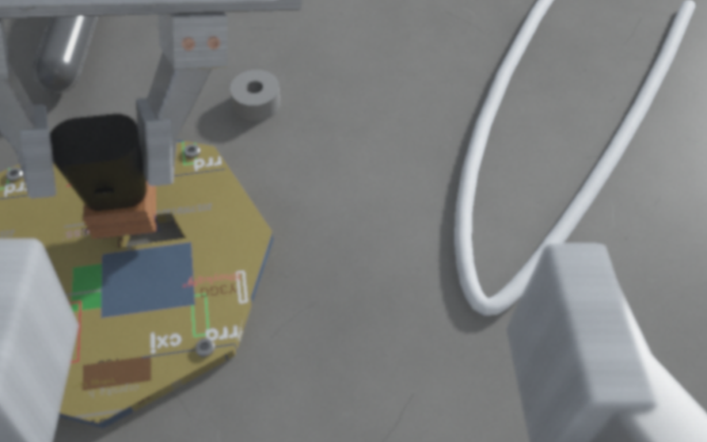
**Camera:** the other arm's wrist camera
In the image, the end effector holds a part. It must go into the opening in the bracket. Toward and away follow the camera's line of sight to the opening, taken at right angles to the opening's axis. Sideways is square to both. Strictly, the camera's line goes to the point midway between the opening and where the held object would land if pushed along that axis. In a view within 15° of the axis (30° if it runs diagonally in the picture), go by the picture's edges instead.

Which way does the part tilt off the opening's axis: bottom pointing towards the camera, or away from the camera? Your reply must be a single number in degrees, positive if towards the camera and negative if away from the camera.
0
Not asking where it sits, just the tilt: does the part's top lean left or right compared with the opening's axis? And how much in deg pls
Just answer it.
0°
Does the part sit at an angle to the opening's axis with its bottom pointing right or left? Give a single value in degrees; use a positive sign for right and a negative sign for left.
0
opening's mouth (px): (151, 228)
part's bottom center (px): (128, 222)
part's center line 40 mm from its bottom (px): (100, 156)
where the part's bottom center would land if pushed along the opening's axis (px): (131, 229)
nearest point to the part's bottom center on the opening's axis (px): (148, 221)
